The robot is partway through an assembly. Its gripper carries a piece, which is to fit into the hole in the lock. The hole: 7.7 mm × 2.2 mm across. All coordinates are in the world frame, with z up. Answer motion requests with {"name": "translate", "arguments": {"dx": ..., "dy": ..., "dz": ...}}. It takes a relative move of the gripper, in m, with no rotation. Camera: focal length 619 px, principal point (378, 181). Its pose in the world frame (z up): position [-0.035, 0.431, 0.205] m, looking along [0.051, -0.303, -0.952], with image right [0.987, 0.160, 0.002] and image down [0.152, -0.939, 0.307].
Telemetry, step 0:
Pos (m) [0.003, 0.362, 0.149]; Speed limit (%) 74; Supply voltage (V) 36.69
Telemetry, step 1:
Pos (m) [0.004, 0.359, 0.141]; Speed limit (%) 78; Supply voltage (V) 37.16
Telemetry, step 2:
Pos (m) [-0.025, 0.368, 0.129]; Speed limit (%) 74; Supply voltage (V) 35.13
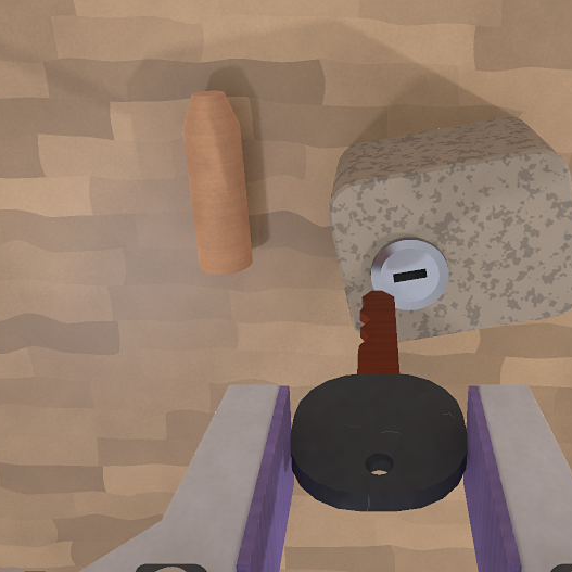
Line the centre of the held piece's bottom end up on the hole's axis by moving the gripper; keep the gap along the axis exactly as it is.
{"name": "translate", "arguments": {"dx": 0.007, "dy": 0.002, "dz": 0.000}}
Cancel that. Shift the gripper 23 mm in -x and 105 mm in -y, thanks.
{"name": "translate", "arguments": {"dx": -0.023, "dy": -0.105, "dz": 0.000}}
